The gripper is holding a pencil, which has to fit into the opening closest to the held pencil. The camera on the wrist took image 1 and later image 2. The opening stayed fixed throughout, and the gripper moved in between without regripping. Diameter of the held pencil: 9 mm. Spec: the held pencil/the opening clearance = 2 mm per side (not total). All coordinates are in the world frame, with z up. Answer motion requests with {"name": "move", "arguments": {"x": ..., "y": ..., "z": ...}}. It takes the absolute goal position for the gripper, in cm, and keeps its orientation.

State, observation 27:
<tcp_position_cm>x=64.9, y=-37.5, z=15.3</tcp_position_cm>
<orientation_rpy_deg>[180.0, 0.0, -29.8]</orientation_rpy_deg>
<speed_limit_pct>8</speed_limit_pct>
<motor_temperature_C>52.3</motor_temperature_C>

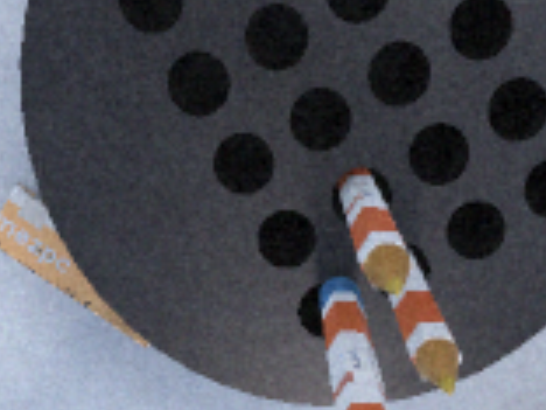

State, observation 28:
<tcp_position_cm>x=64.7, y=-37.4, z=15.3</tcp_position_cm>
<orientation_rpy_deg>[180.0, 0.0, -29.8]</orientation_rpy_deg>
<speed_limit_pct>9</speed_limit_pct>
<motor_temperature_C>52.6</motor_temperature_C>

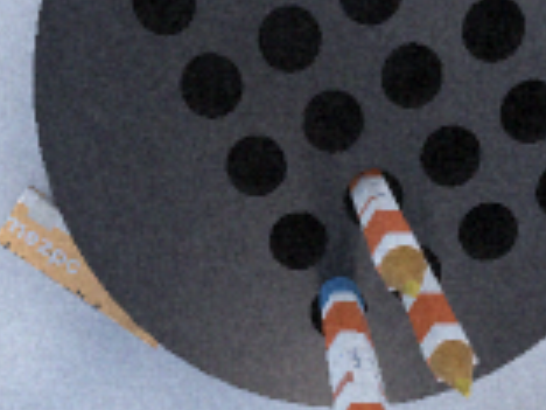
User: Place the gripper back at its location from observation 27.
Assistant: {"name": "move", "arguments": {"x": 64.9, "y": -37.5, "z": 15.3}}
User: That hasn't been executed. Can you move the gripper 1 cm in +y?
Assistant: {"name": "move", "arguments": {"x": 64.7, "y": -36.4, "z": 15.3}}
